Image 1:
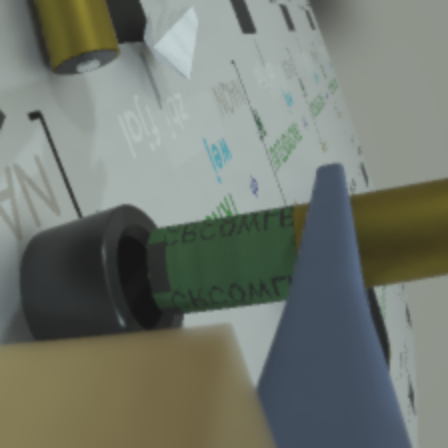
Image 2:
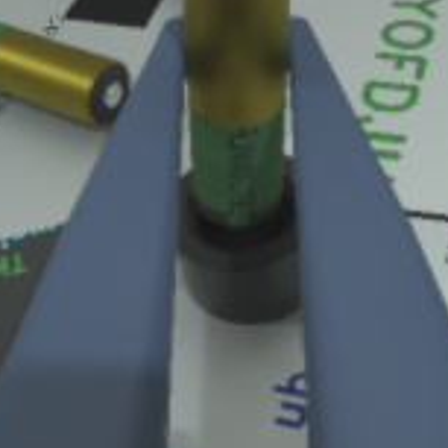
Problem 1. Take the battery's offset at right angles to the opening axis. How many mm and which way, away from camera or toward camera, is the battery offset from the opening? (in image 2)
1 mm away from the camera.

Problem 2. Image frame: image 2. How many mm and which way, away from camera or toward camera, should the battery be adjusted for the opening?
1 mm toward the camera.

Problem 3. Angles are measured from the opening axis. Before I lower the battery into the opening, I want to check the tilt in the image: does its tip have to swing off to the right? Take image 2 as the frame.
Yes

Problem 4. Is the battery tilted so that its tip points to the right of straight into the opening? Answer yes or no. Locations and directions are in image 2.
no

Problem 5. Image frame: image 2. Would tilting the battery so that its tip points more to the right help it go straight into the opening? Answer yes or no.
yes
